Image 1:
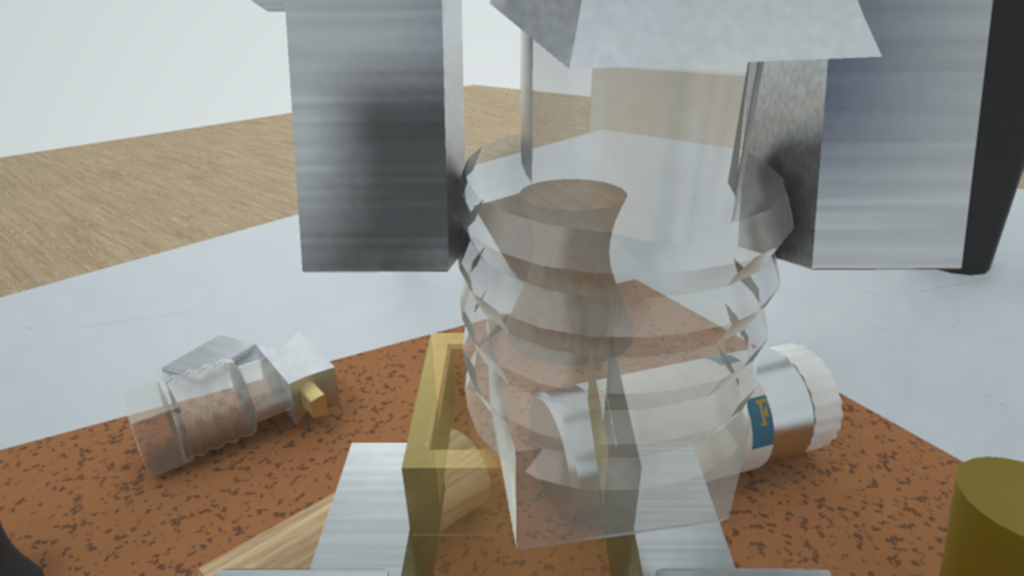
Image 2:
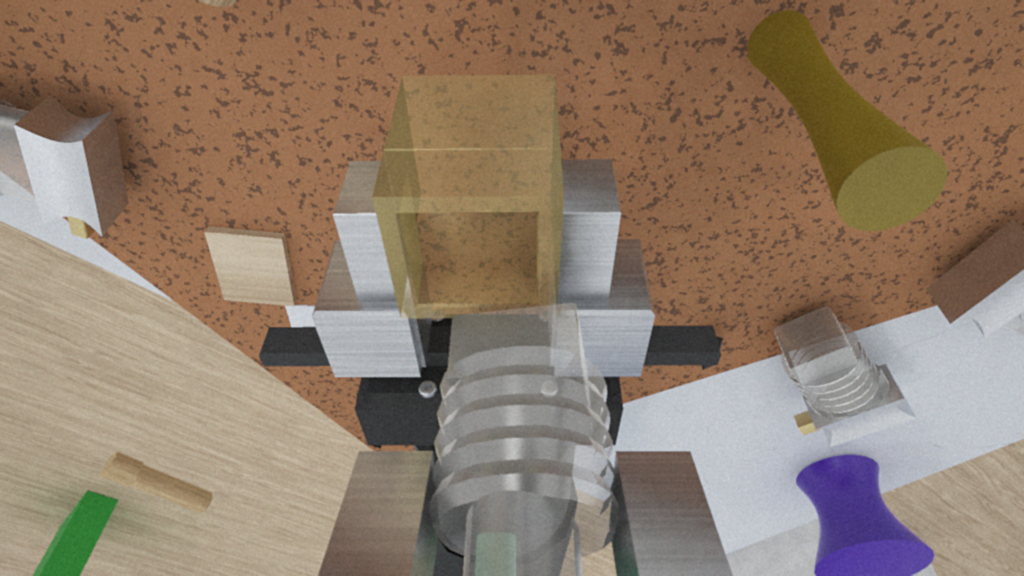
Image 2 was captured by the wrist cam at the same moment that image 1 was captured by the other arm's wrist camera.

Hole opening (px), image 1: [521, 390]
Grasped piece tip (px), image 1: [595, 460]
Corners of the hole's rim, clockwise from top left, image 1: [450, 345], [590, 345], [608, 446], [434, 446]
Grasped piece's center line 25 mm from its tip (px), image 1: [607, 301]
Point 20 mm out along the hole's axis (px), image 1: [520, 287]
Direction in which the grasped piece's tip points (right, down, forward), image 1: [0.01, 0.87, 0.49]
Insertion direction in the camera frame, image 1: [0.01, 0.87, 0.49]
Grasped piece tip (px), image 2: [523, 344]
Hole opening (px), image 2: [473, 263]
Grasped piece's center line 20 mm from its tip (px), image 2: [524, 425]
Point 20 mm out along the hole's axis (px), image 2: [467, 344]
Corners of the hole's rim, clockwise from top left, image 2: [398, 214], [540, 213], [537, 305], [417, 305]
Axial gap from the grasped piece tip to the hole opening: 4.8 mm
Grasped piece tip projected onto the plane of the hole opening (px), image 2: [523, 327]
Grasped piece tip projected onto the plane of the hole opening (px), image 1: [593, 485]
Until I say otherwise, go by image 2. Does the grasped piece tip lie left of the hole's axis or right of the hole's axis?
Right
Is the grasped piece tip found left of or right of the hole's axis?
Right
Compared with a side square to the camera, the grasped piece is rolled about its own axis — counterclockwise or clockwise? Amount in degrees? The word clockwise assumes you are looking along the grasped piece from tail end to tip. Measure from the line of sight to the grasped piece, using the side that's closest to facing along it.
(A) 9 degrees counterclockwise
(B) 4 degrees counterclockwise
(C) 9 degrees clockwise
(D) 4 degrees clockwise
A
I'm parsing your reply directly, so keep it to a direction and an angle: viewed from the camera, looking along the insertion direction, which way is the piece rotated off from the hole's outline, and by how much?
counterclockwise 9°
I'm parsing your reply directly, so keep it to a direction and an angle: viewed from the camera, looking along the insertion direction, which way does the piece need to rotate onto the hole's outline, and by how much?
clockwise 9°
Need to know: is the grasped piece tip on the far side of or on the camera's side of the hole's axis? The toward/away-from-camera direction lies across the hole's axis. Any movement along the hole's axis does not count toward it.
Far side
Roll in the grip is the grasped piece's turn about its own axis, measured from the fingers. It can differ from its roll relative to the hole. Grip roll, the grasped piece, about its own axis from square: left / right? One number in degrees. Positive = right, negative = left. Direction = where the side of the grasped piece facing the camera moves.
-9
